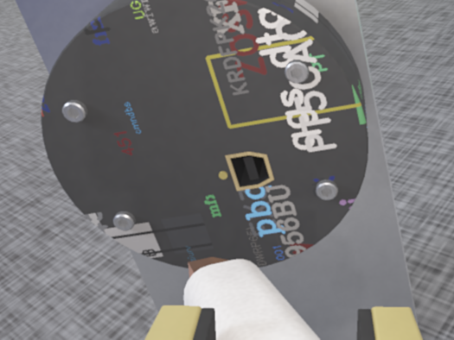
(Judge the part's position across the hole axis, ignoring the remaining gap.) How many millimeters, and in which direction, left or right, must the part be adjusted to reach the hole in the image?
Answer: 2.8 mm, right
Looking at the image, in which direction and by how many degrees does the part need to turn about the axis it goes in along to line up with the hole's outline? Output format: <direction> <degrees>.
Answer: counterclockwise 12
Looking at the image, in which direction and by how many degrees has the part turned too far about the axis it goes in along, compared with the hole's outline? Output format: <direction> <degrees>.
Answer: clockwise 12
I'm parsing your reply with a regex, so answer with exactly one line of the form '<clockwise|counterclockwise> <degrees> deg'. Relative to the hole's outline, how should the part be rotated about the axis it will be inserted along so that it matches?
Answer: counterclockwise 12 deg
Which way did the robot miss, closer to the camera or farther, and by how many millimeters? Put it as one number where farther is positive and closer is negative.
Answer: +2.8 mm
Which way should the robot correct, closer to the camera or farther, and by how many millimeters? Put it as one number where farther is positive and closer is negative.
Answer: -2.8 mm
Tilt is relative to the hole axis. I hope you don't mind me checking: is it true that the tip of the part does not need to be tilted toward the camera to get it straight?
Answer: No
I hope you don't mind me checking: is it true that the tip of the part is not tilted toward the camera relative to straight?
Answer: Yes
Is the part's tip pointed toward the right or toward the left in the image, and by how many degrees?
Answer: Toward the left, 17°
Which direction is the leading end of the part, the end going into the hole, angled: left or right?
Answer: left
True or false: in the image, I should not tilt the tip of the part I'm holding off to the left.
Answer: True
